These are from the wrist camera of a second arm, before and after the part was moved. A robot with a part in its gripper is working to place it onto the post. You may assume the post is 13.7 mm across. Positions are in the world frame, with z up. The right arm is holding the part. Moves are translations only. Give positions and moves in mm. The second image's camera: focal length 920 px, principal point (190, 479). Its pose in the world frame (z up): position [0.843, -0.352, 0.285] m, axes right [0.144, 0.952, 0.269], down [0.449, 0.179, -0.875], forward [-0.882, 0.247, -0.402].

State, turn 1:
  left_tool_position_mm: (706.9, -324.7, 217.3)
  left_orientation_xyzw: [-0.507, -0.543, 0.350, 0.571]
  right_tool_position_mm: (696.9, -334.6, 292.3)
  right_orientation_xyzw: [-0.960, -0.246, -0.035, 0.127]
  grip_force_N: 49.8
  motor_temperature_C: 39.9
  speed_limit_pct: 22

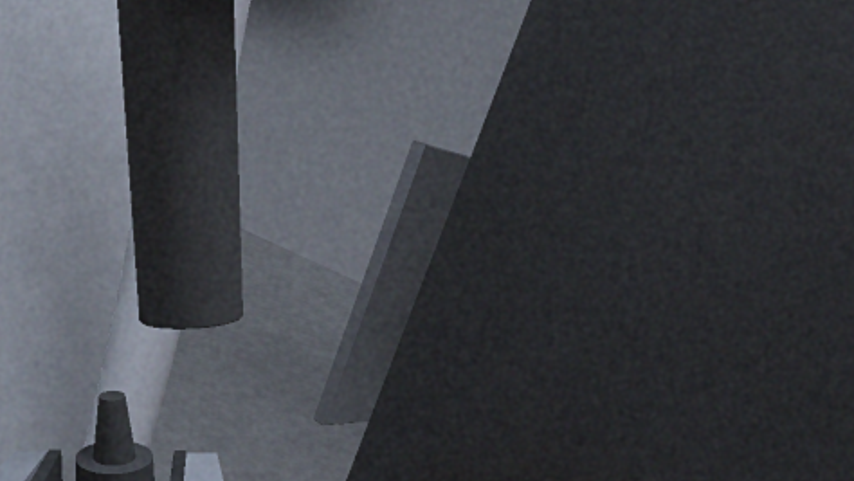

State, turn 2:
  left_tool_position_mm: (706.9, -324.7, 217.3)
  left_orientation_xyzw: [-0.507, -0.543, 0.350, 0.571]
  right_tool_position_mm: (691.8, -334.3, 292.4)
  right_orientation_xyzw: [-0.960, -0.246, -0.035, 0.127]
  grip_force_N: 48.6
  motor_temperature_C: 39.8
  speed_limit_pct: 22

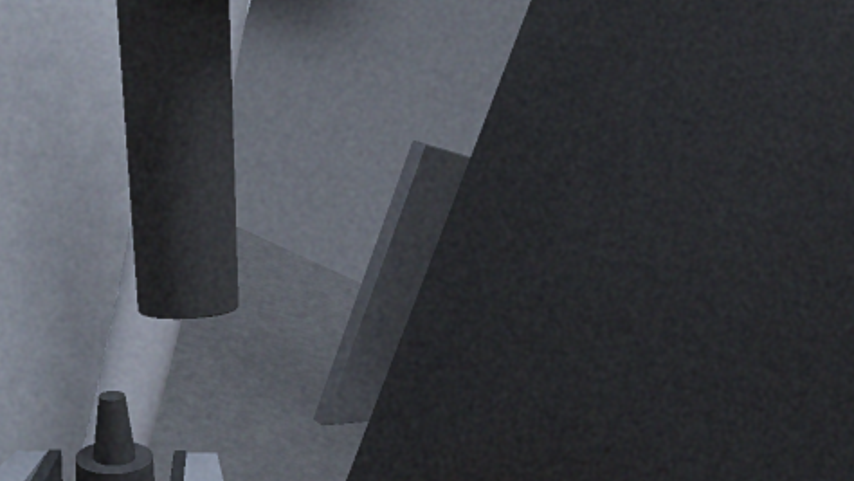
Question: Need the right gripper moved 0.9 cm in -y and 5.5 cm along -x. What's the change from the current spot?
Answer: (-55.0, -9.0, 0.0)
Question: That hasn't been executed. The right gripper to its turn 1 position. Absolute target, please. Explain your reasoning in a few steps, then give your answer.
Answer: Now at (691.8, -334.3, 292.4)
Move by (5.1, -0.3, -0.1)
x: 691.8 + 5.1 = 696.9
y: -334.3 - 0.3 = -334.6
z: 292.4 - 0.1 = 292.3
Answer: (696.9, -334.6, 292.3)
